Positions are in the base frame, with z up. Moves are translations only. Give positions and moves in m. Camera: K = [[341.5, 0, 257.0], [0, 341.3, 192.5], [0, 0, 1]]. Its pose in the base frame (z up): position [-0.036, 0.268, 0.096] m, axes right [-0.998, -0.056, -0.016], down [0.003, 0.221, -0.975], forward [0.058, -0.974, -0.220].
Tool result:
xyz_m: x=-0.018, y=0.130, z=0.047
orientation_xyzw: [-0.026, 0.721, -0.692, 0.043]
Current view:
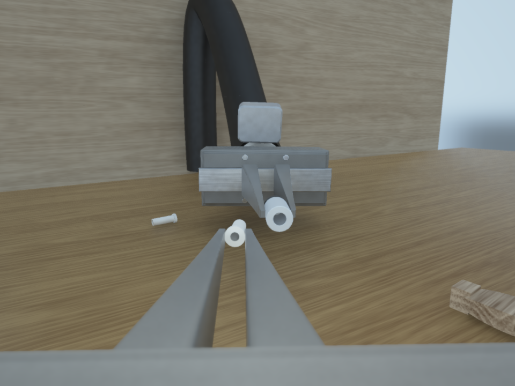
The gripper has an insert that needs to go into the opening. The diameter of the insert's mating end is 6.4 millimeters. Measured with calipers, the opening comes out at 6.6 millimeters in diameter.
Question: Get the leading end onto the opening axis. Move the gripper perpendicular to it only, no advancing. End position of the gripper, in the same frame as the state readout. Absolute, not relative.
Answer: x=-0.038, y=0.128, z=0.046
